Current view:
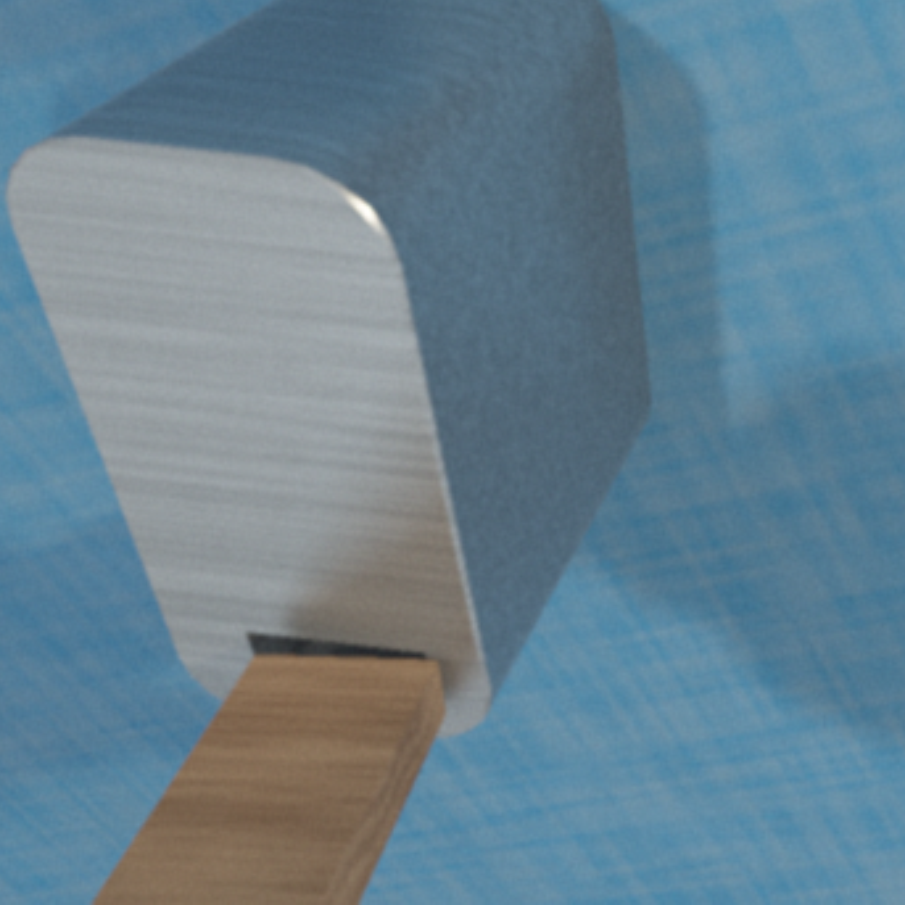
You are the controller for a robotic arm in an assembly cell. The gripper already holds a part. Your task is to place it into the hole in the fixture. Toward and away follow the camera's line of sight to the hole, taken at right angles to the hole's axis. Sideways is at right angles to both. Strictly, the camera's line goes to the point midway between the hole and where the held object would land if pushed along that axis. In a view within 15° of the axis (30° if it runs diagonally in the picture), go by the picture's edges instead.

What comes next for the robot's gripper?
Swing the part's back end 4° to the left and 7° away from the viewer, pivoting on its tip. Move the part 1 mm to the left and 1 mm away from the viewer. Then push it straight in.
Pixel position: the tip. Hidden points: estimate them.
[354, 682]
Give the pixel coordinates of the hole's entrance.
[343, 670]
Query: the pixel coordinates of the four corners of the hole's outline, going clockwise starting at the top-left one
[245, 631], [425, 652], [439, 708], [264, 687]
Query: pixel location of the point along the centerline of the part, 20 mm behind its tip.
[258, 854]
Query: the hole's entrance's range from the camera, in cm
15.7 cm
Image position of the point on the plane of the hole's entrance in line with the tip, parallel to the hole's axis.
[361, 671]
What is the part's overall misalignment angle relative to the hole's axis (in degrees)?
8°
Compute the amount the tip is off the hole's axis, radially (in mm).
2 mm
